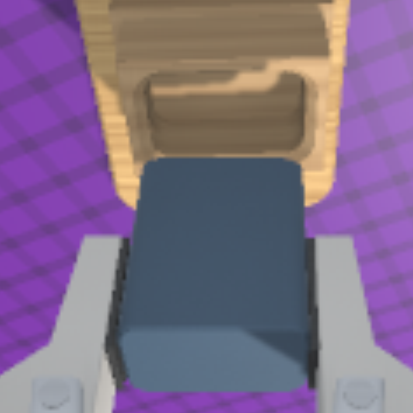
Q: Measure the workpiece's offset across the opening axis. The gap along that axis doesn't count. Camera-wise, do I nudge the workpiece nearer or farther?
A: nearer

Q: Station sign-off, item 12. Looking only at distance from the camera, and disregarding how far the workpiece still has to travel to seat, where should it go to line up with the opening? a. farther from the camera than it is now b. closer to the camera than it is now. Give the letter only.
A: b

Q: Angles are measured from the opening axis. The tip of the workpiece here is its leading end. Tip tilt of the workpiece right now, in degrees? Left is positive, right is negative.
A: -3°

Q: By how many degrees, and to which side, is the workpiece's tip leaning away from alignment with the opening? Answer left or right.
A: 3 degrees, right

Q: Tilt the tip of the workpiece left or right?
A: Left
